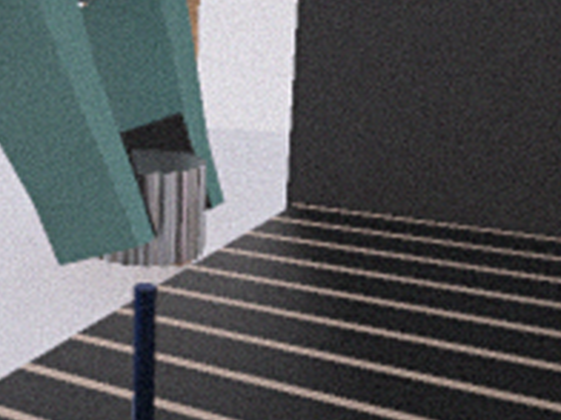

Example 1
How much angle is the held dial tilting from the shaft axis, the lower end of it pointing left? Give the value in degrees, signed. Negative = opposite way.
0

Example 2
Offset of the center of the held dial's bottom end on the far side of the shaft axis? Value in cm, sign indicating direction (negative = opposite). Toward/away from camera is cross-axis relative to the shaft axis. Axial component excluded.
-1.34

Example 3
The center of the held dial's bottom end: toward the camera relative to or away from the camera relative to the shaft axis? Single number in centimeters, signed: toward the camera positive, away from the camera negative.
1.34
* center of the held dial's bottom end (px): (145,249)
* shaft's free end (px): (145,286)
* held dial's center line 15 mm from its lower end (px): (146,188)
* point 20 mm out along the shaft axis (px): (146,211)
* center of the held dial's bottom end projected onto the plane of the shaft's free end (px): (144,304)
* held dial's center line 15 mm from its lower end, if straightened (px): (146,188)
